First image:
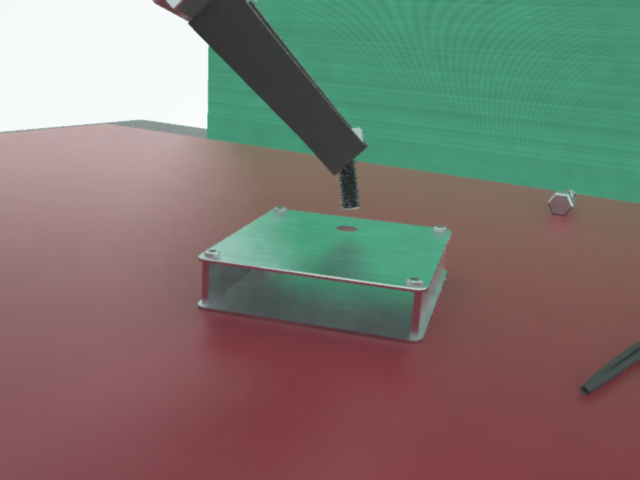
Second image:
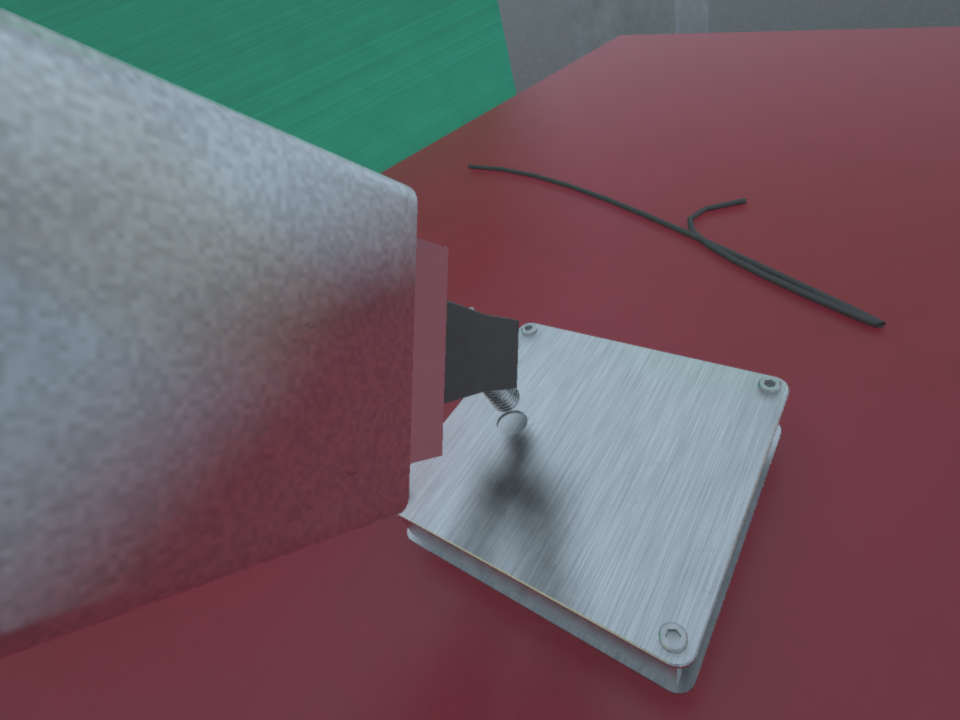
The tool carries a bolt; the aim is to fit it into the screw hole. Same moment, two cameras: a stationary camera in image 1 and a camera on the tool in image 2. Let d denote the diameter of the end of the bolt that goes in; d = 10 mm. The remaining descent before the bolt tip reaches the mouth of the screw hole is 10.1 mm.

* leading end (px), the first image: [350, 208]
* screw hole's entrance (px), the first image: [346, 228]
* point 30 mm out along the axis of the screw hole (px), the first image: [351, 167]
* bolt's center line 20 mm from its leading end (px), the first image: [346, 167]
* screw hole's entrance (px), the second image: [512, 422]
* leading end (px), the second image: [506, 400]
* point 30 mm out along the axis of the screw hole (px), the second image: [490, 360]
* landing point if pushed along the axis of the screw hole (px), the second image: [513, 419]
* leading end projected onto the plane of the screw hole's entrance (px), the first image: [349, 228]

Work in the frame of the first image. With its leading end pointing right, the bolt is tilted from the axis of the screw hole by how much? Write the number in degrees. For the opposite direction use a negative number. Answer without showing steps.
+10

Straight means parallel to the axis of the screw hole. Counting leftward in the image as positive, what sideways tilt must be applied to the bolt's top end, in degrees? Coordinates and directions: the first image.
-10°

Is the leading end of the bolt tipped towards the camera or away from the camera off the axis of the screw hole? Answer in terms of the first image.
towards

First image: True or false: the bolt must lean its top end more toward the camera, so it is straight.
True

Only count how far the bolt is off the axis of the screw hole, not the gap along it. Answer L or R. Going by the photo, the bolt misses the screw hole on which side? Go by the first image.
R

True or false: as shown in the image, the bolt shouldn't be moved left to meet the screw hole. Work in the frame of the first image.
False

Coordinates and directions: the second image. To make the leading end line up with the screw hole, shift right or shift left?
left

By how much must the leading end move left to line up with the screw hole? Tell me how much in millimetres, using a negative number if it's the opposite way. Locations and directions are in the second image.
+0.8
